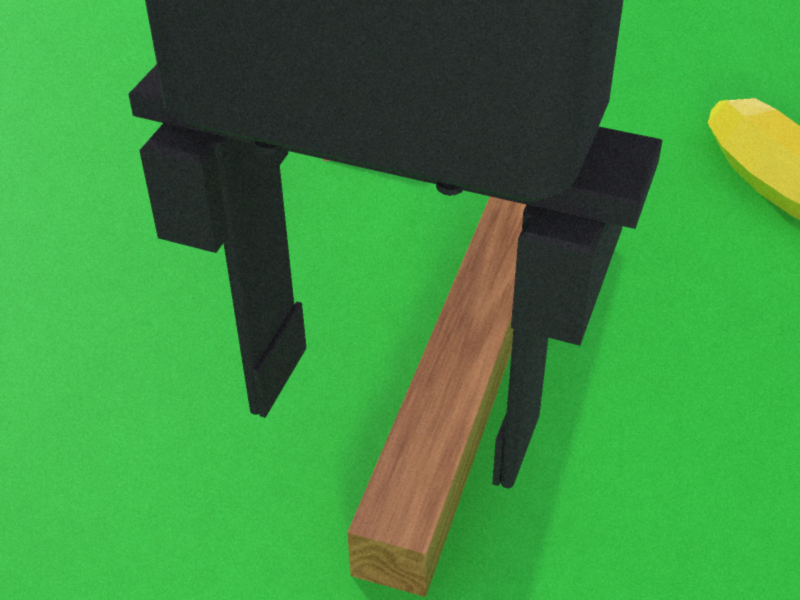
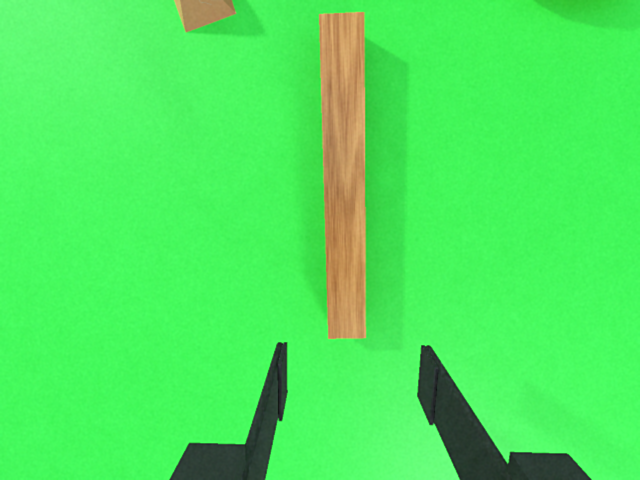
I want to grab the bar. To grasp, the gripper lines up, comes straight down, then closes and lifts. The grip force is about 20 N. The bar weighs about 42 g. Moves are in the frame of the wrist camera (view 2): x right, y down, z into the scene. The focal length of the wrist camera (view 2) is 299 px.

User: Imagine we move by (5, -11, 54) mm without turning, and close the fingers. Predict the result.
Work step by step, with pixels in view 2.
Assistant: Open fingertips: (305, 311) and (396, 313)
Their height above the table: 6 mm
Way in: clear.
The fingers overlap it by 14 mm from their tips.
Width at the pads: 21 mm
Once gripped, the pads press on it head-on.
Weight: about 42 g
Center of mass: (343, 190), 73 mm horizontally from the middle of where it's gripped
The pads can hold that.
Answer: It's held firmly, and lifts cleanly.

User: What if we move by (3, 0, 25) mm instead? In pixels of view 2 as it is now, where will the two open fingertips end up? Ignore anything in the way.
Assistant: (299, 346) and (408, 348)

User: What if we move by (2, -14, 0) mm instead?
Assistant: (291, 334) and (422, 337)

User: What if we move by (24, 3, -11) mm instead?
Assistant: (346, 388) and (490, 392)

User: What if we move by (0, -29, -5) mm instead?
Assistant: (286, 300) and (422, 302)

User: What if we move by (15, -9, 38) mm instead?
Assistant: (322, 321) and (423, 323)

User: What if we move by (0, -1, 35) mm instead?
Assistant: (294, 337) and (397, 339)

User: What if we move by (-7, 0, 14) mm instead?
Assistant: (275, 354) and (392, 357)
